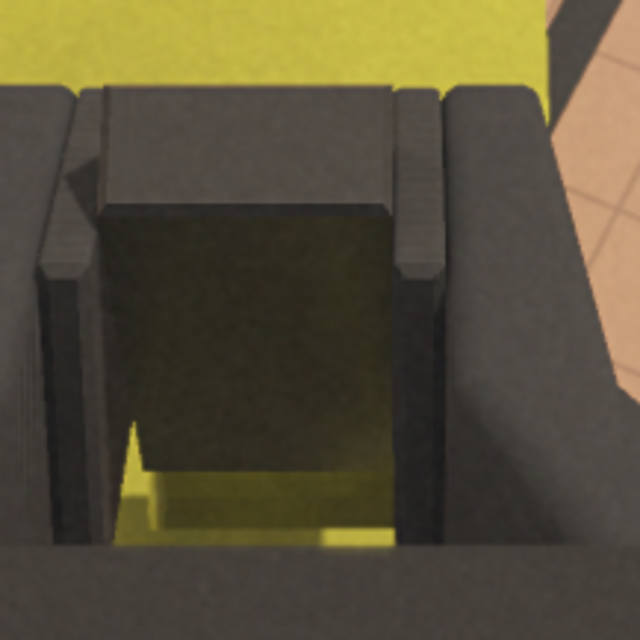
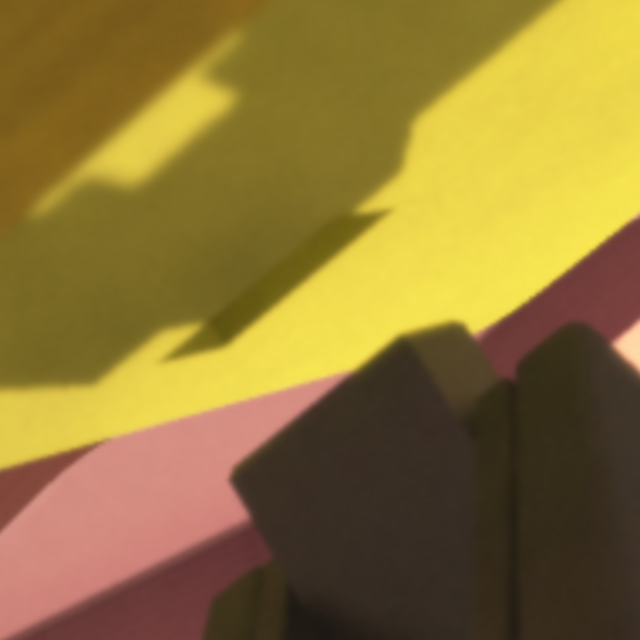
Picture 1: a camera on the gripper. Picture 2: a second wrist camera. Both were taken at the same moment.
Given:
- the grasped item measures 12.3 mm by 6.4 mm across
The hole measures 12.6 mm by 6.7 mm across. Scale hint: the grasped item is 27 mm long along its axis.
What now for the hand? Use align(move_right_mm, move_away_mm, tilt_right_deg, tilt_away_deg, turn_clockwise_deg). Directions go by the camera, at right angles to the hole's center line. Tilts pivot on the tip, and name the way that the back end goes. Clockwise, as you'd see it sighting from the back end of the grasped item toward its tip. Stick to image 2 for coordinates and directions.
align(0.0, -0.1, 0, 0, 0)
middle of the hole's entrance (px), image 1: [273, 469]
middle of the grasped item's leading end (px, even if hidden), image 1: [270, 416]
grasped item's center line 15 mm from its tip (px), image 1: [257, 276]
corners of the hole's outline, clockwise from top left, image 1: [152, 409], [396, 409], [396, 530], [147, 529]
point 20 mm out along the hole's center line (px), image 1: [257, 289]
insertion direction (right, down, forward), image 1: [0.00, 0.44, 0.90]
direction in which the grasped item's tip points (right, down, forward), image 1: [0.00, 0.44, 0.90]
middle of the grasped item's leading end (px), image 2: [342, 392]
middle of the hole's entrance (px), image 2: [277, 285]
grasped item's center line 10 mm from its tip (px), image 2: [452, 570]
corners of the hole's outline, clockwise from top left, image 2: [154, 365], [333, 216], [396, 207], [225, 348]
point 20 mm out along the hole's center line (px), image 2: [495, 637]
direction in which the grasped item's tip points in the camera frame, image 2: [-0.55, -0.77, 0.33]
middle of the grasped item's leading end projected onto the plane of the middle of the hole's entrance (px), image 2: [276, 286]
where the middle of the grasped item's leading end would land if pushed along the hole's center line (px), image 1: [274, 468]
